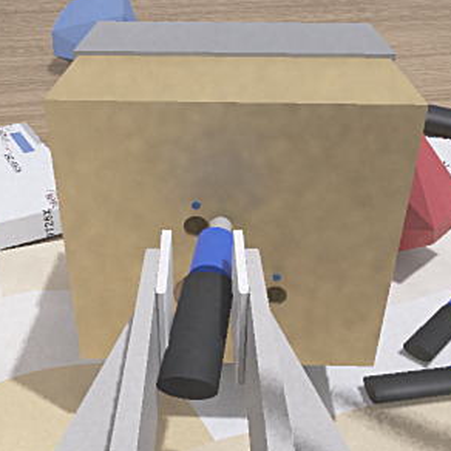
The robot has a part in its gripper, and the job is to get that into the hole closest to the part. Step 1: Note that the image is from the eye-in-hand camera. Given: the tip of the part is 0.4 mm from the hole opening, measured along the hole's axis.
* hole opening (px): (196, 227)
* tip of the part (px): (221, 226)
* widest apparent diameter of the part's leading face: 23 px
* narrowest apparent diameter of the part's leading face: 19 px
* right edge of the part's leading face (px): (232, 227)
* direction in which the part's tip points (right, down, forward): [0.14, -0.59, 0.80]
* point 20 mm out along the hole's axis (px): (191, 278)
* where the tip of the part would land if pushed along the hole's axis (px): (221, 225)
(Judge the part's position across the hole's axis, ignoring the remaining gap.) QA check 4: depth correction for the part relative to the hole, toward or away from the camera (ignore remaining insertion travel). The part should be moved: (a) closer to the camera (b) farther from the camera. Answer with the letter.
b
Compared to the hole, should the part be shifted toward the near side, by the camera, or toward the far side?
Toward the far side, 0.9 mm.
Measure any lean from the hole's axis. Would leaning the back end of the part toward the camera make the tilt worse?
No
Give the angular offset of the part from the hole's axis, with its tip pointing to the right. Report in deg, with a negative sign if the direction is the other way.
6
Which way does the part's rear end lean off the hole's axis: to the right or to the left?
left
